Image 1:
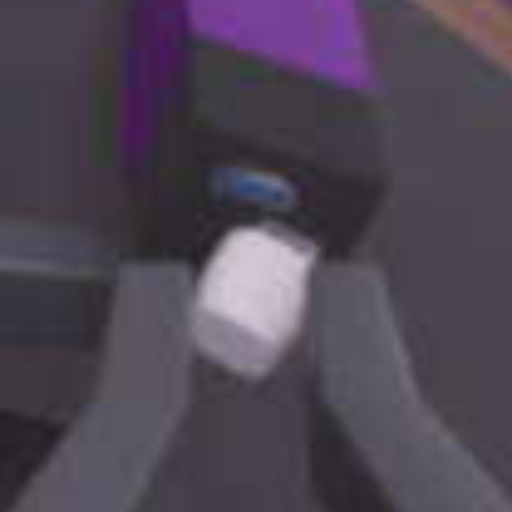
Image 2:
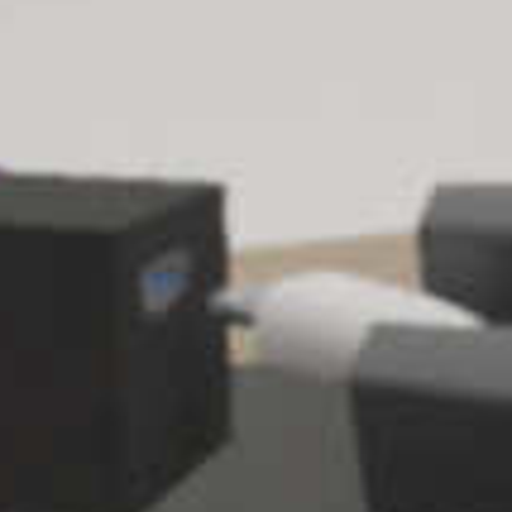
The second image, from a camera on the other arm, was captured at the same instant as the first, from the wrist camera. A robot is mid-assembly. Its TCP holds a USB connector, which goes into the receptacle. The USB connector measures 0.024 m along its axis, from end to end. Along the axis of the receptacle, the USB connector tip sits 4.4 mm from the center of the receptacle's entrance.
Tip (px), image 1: [288, 238]
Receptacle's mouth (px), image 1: [253, 190]
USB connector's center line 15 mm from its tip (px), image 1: [254, 301]
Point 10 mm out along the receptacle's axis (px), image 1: [257, 236]
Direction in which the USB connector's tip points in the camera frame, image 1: [0.33, -0.56, 0.76]
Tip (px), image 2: [235, 300]
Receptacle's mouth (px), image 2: [167, 285]
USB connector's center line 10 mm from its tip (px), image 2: [322, 325]
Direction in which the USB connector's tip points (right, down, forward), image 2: [-0.80, -0.30, 0.53]
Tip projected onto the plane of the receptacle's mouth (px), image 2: [191, 297]
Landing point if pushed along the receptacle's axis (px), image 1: [286, 218]

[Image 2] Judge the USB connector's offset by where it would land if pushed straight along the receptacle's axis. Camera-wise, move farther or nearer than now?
Nearer

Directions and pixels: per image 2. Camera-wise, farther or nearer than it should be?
Farther

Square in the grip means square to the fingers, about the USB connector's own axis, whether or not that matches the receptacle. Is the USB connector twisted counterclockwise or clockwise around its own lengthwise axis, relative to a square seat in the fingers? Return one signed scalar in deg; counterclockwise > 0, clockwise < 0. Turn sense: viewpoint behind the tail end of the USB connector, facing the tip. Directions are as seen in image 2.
-23.7

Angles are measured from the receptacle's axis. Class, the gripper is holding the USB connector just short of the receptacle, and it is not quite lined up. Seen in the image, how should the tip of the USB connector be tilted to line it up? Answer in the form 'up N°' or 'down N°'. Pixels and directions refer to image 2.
down 8.9°

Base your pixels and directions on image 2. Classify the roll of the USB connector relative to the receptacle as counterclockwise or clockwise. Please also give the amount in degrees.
1.5 degrees clockwise

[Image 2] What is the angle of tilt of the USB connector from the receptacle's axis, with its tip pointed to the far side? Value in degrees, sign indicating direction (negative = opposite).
+18.4

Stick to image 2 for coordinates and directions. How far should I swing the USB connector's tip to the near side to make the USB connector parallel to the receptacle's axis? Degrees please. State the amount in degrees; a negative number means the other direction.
+18.4

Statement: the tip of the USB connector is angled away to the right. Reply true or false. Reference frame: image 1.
true

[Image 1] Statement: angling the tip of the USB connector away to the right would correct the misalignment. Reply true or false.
false
